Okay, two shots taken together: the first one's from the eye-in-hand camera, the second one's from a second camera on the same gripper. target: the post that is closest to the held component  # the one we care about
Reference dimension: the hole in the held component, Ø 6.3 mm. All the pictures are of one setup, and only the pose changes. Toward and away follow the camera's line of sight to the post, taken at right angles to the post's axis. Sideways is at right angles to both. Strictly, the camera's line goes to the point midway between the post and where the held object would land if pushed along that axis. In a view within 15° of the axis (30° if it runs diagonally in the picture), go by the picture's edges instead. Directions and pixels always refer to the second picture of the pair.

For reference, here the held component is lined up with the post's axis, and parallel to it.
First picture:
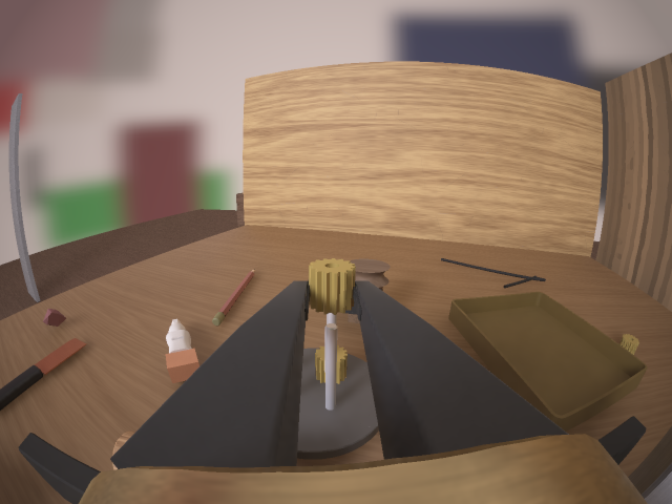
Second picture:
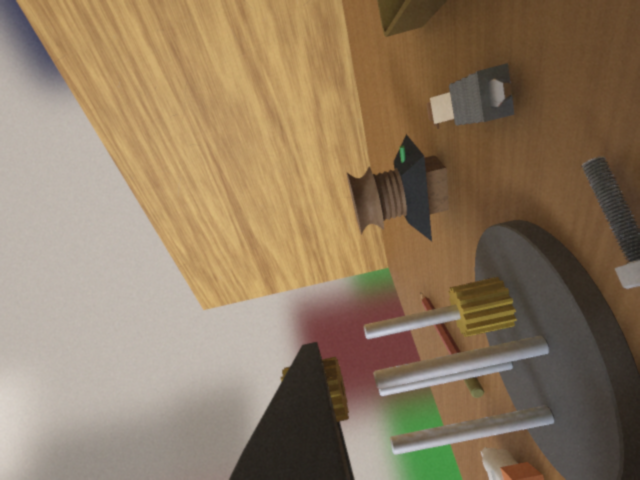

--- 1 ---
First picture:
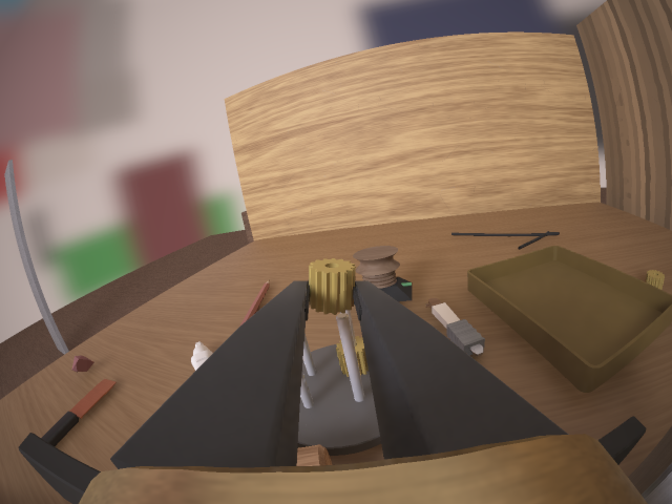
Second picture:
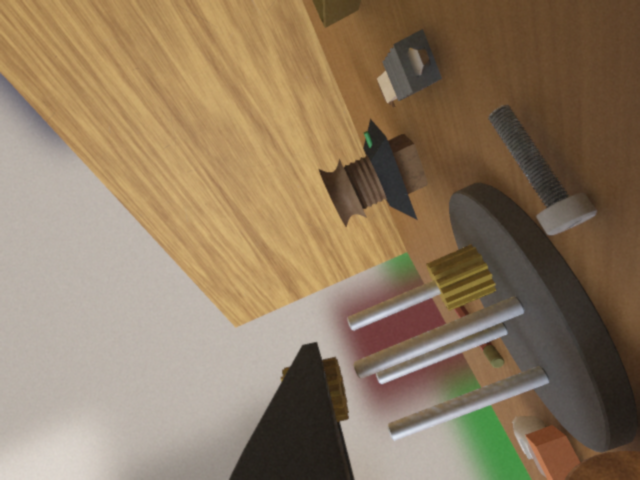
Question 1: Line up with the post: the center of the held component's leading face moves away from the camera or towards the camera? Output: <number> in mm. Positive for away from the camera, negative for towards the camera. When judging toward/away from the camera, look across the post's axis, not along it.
-1.6

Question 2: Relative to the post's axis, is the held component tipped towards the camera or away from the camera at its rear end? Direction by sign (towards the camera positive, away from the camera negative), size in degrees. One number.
7

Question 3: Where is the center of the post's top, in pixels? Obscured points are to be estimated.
(356, 370)

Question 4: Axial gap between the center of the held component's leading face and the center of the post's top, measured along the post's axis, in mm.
7.1 mm

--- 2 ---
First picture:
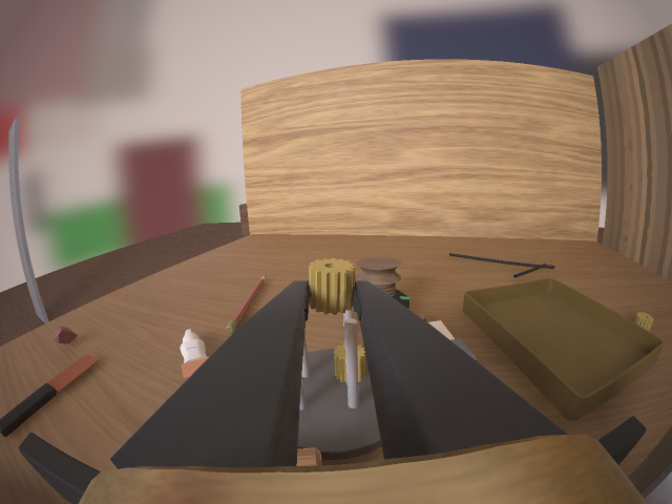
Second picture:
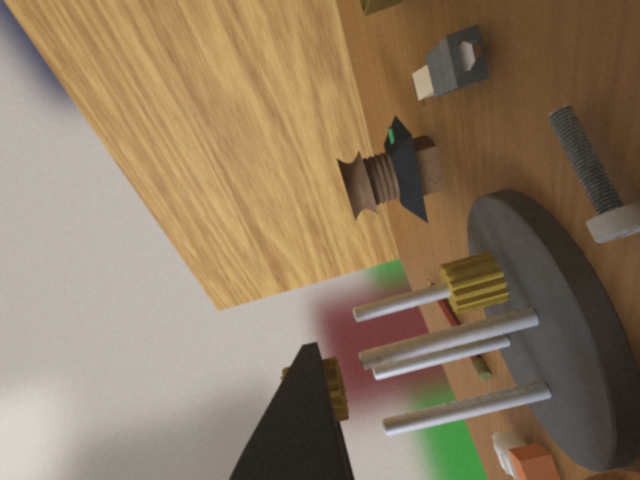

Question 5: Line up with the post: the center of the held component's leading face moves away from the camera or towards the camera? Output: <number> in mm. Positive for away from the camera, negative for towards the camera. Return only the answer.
-5.5

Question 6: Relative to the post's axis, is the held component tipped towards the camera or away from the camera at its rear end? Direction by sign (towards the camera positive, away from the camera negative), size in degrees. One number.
3

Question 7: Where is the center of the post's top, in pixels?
(360, 361)

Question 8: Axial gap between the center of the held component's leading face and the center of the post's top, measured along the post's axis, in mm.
9.2 mm

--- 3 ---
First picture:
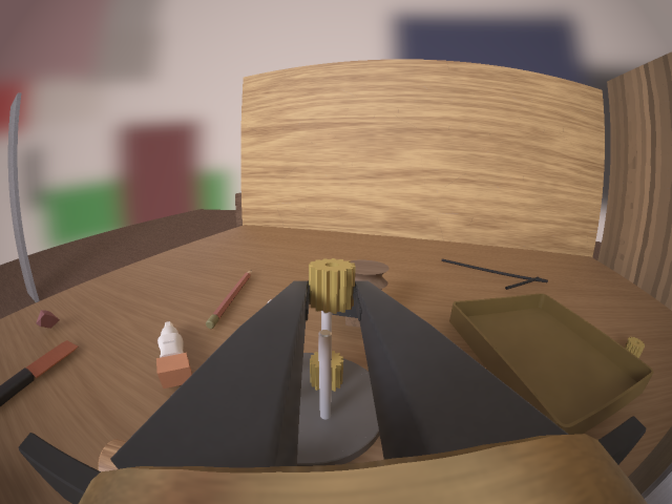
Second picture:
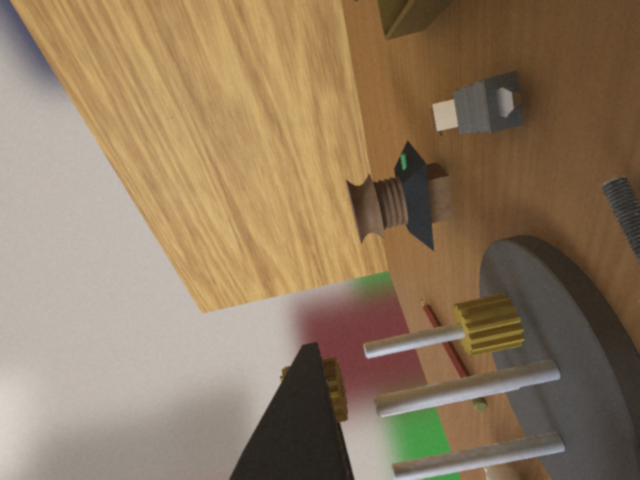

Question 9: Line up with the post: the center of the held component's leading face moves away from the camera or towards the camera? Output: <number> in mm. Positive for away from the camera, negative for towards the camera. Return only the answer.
-4.6

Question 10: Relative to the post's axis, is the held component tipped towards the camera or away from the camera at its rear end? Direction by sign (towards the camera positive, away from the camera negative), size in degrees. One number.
-2

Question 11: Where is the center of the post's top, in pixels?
(375, 406)

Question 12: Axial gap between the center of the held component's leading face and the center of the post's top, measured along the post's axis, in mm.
10.2 mm

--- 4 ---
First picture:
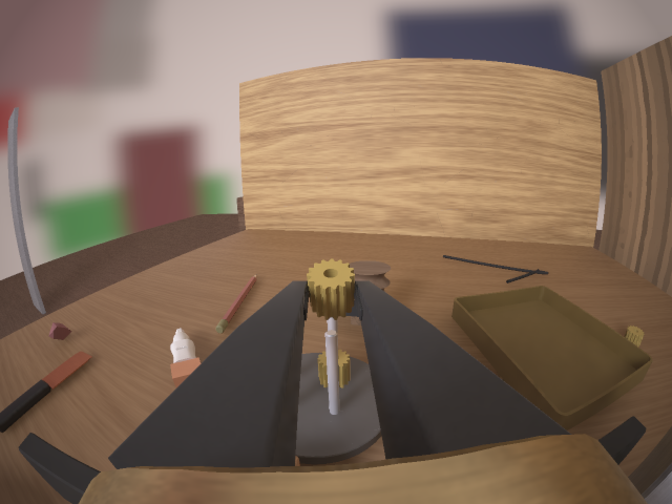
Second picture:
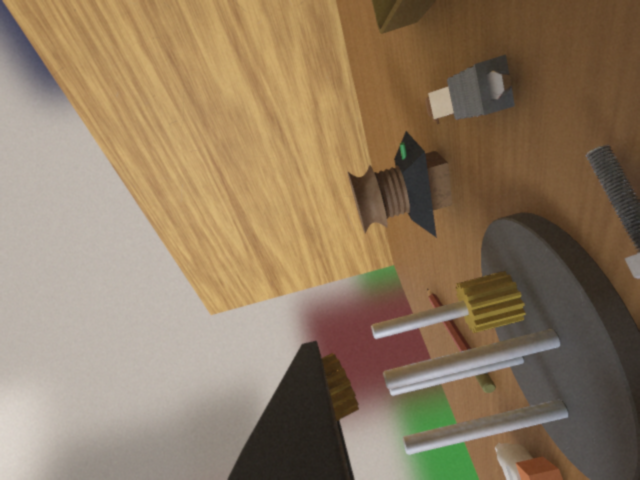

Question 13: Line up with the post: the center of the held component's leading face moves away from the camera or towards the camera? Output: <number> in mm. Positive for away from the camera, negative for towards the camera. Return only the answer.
-2.3

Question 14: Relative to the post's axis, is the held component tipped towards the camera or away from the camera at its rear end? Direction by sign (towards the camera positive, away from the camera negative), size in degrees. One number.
14

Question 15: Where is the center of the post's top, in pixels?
(385, 380)

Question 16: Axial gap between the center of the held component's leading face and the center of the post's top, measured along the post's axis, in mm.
13.6 mm

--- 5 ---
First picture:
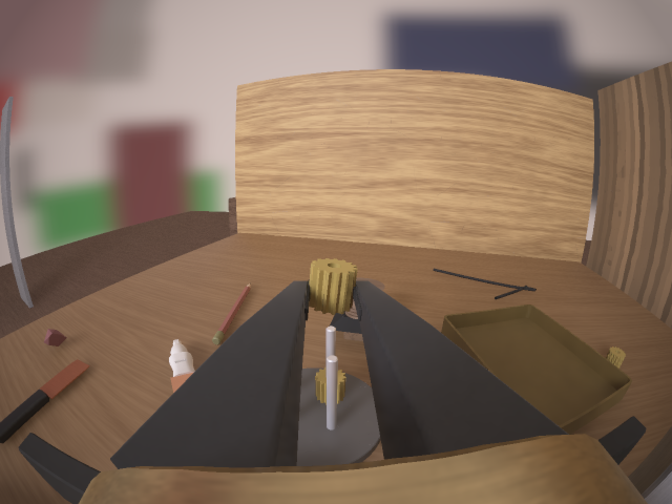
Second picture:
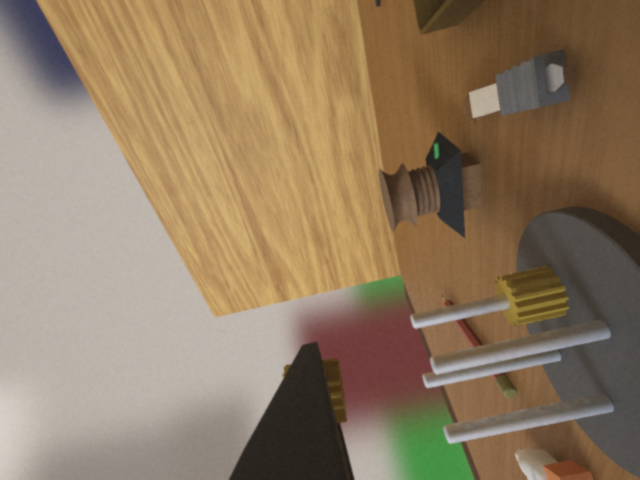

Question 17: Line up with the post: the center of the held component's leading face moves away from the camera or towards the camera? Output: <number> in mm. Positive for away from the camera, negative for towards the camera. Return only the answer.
-0.6

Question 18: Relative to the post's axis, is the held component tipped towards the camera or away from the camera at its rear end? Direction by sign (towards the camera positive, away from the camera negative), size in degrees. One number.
3

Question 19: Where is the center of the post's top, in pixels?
(432, 365)

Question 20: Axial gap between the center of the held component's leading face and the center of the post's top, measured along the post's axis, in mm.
32.0 mm
